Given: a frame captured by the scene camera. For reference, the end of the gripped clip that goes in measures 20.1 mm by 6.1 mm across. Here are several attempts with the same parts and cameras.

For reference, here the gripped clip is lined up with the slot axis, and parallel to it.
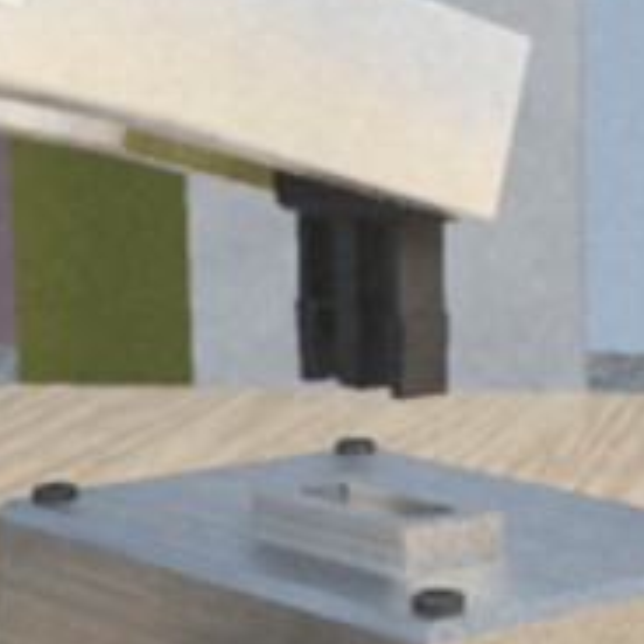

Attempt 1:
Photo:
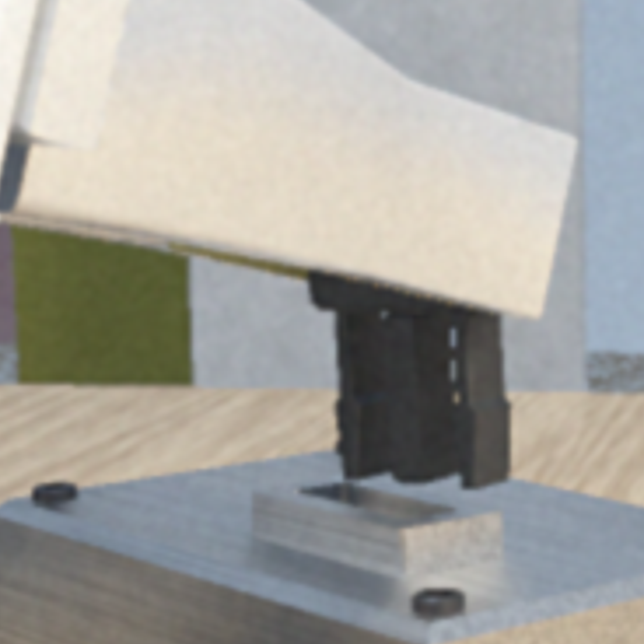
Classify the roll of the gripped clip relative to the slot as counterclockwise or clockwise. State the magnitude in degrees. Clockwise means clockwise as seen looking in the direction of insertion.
13° counterclockwise
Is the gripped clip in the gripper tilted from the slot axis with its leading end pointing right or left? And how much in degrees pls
2° right
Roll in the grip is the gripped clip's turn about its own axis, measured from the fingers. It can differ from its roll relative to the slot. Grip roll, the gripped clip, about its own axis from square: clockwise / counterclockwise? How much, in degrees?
13° counterclockwise
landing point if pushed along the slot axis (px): [426, 500]

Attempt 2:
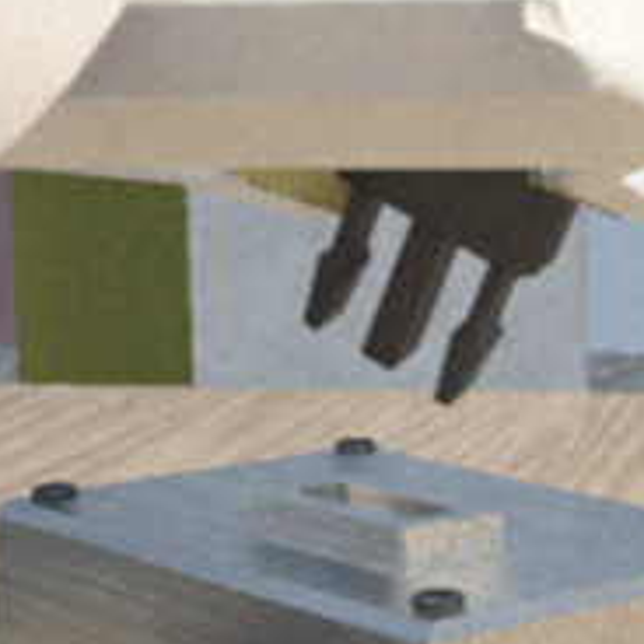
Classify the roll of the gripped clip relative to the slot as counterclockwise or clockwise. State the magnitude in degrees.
30° counterclockwise
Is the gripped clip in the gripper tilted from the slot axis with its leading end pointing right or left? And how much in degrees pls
19° left
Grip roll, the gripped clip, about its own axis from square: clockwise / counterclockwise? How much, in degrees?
5° clockwise
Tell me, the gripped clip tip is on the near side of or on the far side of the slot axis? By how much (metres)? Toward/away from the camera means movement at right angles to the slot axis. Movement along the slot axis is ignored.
0.001 m to the far side
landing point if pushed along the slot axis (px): [390, 497]

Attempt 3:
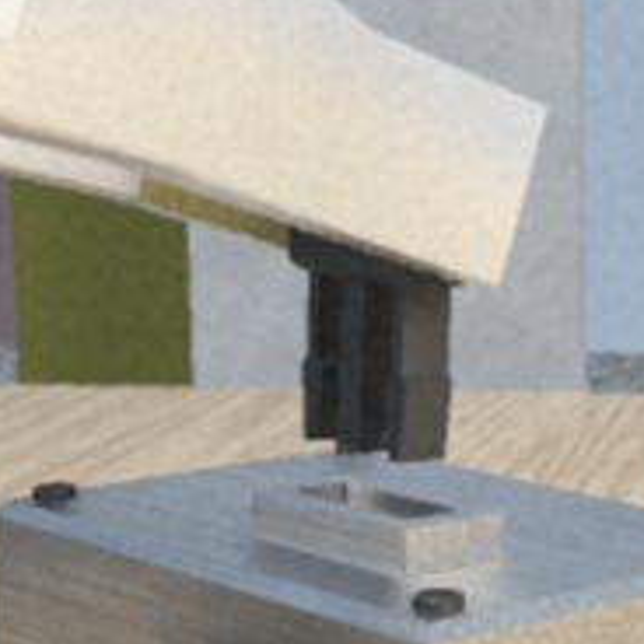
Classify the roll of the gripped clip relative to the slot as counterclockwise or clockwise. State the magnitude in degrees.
2° clockwise
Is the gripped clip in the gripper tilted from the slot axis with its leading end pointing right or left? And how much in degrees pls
3° left
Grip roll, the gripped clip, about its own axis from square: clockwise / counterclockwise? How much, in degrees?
0°
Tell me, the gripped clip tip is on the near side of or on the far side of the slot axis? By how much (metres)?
0.002 m to the near side
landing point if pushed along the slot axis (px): [374, 504]

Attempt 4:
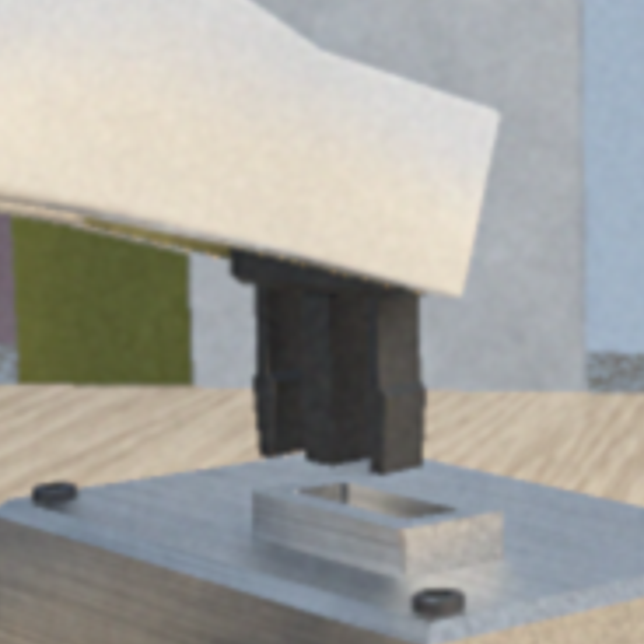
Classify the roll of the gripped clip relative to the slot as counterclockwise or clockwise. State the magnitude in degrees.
10° counterclockwise
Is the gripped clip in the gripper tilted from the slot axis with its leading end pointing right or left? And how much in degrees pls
0°
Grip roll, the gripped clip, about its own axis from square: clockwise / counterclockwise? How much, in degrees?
10° counterclockwise
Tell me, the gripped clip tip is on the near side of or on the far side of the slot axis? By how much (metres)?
0.003 m to the near side
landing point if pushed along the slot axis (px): [341, 508]

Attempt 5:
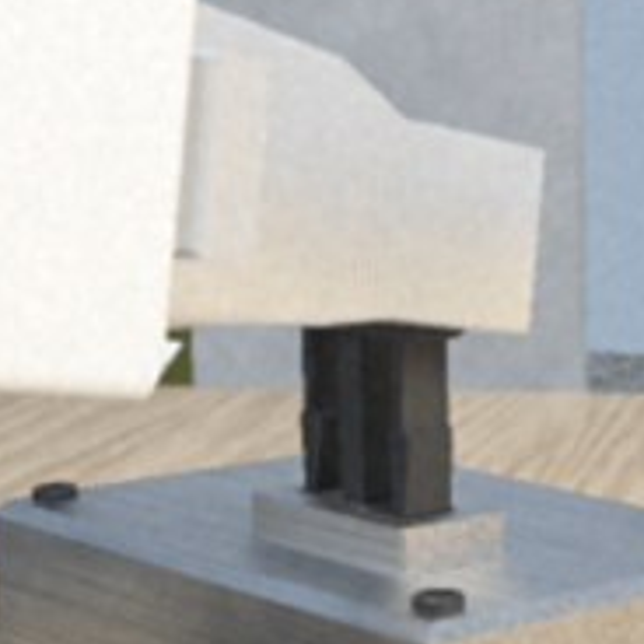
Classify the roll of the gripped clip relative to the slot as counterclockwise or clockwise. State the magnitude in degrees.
0°
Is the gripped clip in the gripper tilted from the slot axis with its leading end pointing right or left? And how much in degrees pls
0°
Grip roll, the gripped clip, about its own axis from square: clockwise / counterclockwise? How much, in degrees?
11° clockwise
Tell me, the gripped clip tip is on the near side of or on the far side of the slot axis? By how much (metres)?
0.000 m
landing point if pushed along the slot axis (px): [377, 500]

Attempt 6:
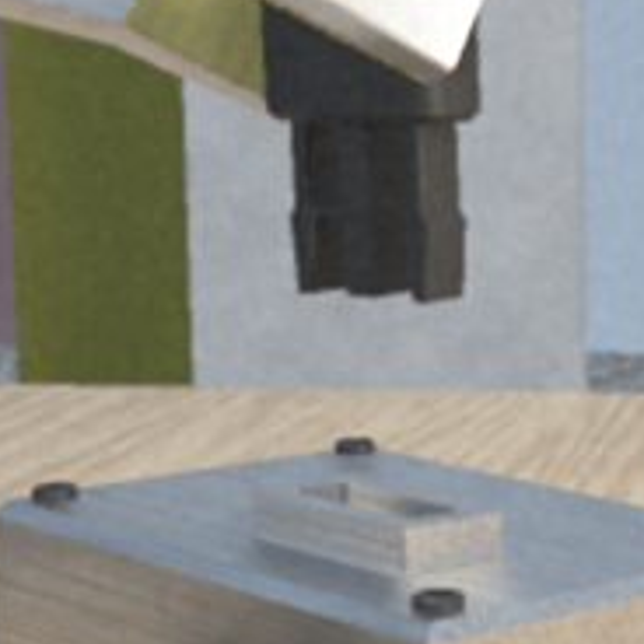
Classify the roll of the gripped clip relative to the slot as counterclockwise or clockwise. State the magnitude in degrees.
11° counterclockwise
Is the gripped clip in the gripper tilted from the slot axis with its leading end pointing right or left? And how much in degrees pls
1° right
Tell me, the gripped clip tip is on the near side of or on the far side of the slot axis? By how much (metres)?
0.002 m to the near side
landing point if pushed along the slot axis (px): [384, 503]

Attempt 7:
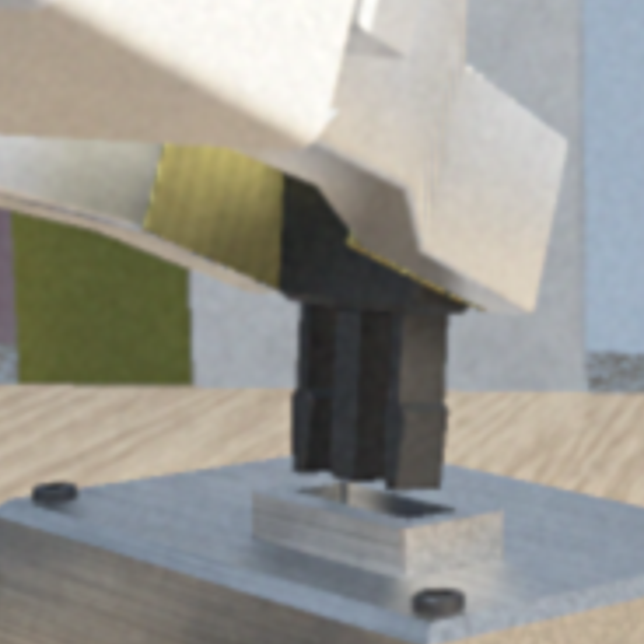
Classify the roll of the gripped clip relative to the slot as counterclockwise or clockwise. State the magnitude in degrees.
1° counterclockwise
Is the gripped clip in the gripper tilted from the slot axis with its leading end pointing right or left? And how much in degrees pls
4° left
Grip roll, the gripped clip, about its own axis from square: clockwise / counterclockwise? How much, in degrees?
16° clockwise
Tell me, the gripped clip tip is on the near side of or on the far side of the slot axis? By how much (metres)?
0.002 m to the near side
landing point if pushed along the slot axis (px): [365, 504]
